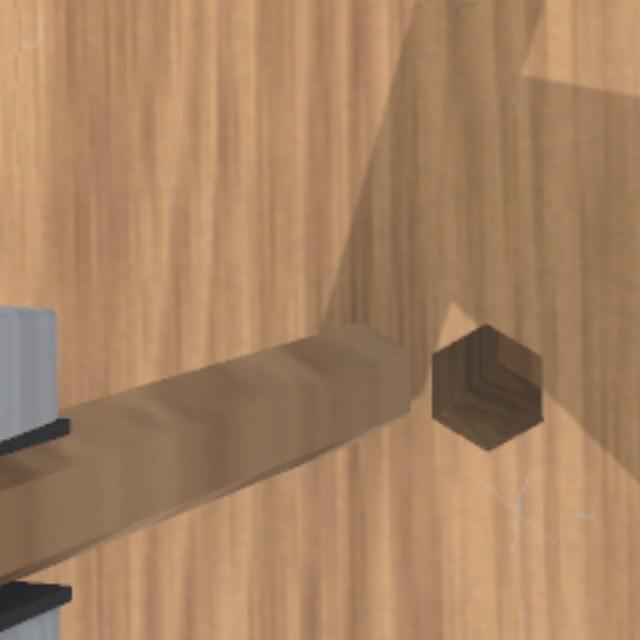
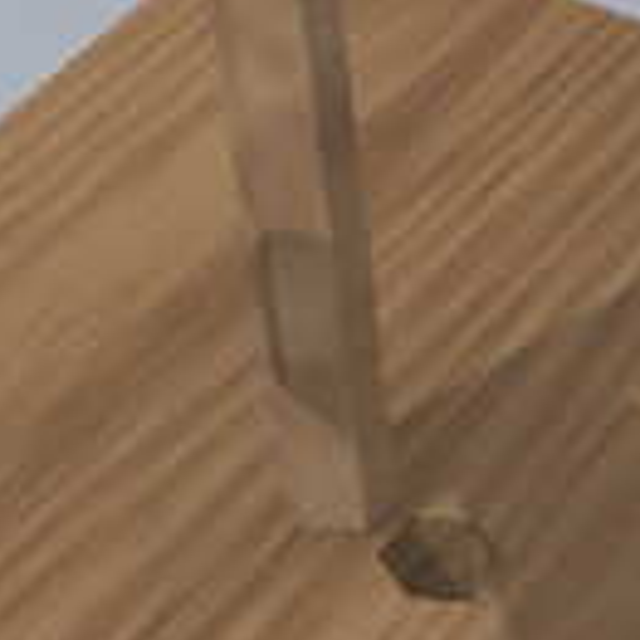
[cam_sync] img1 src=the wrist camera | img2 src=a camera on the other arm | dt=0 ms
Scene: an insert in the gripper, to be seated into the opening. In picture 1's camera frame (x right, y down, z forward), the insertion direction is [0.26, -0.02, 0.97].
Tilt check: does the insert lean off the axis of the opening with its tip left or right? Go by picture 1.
right
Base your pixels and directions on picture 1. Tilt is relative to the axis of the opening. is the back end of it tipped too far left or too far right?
left
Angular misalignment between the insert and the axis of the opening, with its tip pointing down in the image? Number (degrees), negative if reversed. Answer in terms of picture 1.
1
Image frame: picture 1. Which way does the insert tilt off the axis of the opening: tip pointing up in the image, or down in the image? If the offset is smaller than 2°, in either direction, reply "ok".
ok
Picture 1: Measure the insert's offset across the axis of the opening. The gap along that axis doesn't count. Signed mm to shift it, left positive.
-7 mm
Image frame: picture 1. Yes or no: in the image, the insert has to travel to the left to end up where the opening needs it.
No
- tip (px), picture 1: (362, 380)
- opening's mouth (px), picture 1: (487, 387)
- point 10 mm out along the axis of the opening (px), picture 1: (455, 415)
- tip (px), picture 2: (339, 496)
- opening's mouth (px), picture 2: (441, 558)
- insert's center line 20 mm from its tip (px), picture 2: (305, 232)
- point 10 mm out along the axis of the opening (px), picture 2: (448, 441)
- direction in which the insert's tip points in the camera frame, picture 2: [0.17, 0.83, 0.52]
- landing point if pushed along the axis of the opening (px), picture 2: (339, 503)
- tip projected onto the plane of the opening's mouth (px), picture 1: (364, 379)
